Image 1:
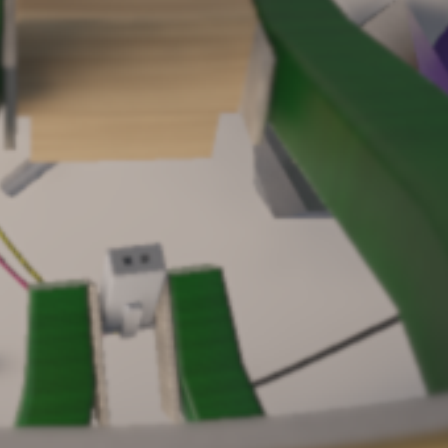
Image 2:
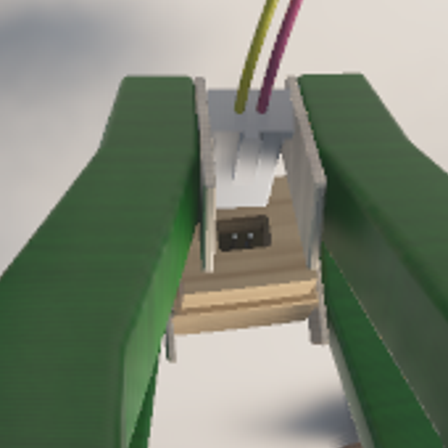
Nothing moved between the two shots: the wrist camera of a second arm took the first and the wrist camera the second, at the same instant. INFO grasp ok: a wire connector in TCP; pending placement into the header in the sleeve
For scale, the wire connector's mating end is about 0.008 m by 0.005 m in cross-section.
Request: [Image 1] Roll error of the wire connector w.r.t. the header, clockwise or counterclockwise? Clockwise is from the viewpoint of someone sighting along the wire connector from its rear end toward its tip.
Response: Clockwise

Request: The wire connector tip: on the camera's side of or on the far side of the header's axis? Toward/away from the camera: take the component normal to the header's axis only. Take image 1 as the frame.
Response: Camera's side

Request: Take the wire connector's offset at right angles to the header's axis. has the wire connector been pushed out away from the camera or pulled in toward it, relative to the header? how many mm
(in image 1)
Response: pulled in toward the camera, 2.7 mm

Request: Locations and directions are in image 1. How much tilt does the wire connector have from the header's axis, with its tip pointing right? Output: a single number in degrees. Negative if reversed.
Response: 2
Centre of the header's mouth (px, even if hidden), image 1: (116, 104)
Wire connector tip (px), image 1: (136, 259)
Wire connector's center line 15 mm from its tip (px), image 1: (127, 303)
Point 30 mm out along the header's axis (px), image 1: (103, 240)
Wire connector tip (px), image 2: (234, 190)
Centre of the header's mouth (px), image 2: (243, 233)
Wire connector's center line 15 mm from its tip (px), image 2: (245, 133)
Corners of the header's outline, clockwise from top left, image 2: (215, 219), (267, 214), (272, 246), (219, 252)
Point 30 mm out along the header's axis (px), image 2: (265, 162)
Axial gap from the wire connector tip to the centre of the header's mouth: 30.0 mm
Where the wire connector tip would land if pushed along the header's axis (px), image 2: (217, 257)
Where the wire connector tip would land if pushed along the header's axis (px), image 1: (156, 124)
